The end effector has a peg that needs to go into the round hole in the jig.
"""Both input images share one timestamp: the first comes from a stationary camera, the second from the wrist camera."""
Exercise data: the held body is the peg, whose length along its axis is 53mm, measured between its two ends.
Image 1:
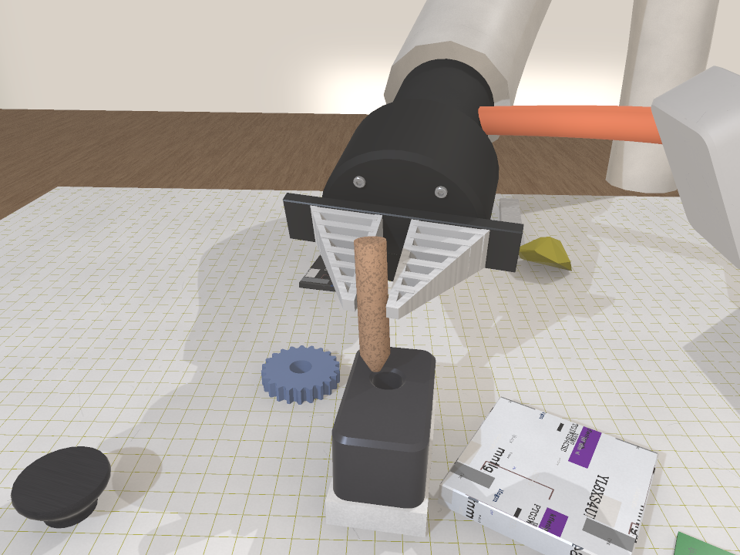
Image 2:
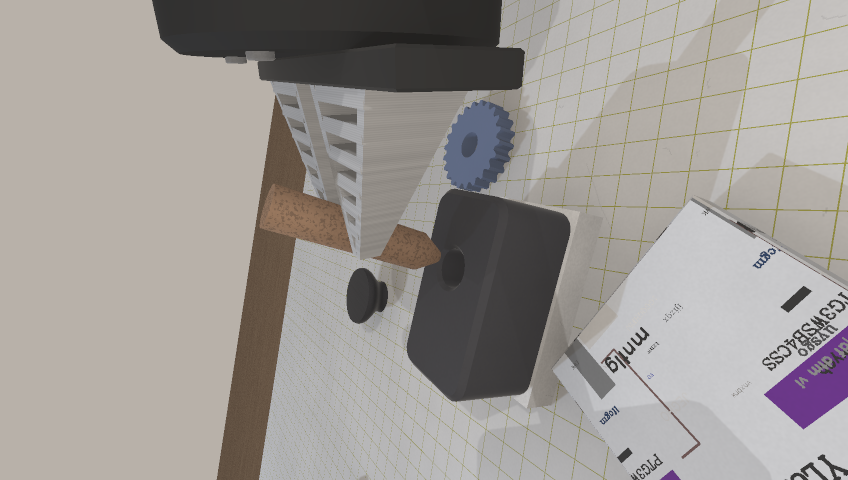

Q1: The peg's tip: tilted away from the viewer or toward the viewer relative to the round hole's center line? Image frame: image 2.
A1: Toward

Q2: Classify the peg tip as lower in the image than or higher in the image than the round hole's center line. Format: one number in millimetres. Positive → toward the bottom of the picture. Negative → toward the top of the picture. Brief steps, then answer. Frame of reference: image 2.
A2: Tip at [437, 256], round hole at [449, 267]
Gap along the axis ≈ 2.0 mm
Pushed straight in, it lands at [442, 257]
Its miss has a component of 9.5 px toward the top of the picture
Scale that way ≈ 3.18 px/mm
Offset = 9.5 / 3.18 = 3.0 mm
Answer: -3.0

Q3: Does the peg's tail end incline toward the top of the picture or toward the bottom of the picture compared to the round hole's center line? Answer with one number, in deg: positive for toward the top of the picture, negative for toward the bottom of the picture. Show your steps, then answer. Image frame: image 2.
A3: Tip at [437, 256]
50 mm back along its center line: [278, 209]
If it were straight, that would be at [274, 235]
The difference has a component of 27.3 px toward the top of the picture
At about 3.92 px/mm, that's 27.3 / 3.92 = 7.0 mm
Its tail end leans asin(7.0 / 50) = 8° that way, so its tip points toward the bottom of the picture
Answer: 8

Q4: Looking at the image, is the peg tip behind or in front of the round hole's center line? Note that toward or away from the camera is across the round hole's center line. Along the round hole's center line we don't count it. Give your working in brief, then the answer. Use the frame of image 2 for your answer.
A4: Image 2: tip at [437, 256], round hole at [449, 267]
Image 1: tip at [375, 369], round hole at [387, 378]
Let g be the gap along the axis, d the offset away from image 2's camera, and s the offset downward in image 2
s ≈ -3.0 mm
In image 2 it looks 4.3 mm out along the axis: 0.8 g + 0.59 d + 0.01 s = 4.3
In image 1 it looks -4.8 mm across the axis (right is positive): -1.0 d + 0.09 s = -4.8
Solving: g = 2.1 mm, d = 4.5 mm
Answer: Behind

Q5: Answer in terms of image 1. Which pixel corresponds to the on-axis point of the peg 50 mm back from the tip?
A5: [370, 247]

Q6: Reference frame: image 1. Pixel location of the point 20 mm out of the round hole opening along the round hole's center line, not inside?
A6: [389, 334]

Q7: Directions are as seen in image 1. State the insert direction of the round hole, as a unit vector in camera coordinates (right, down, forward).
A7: [-0.01, 0.90, 0.44]

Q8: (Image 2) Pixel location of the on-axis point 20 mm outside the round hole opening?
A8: [393, 261]

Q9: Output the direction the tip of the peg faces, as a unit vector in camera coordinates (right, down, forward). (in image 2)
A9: [0.84, 0.26, 0.48]

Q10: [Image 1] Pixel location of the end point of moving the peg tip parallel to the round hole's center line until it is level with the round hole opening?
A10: [375, 373]

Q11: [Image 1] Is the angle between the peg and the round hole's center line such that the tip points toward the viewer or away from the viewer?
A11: Toward

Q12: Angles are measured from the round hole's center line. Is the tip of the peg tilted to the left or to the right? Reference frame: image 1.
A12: The tip is tilted to the right.

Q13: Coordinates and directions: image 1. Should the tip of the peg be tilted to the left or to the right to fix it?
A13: The tip should be tilted to the left.
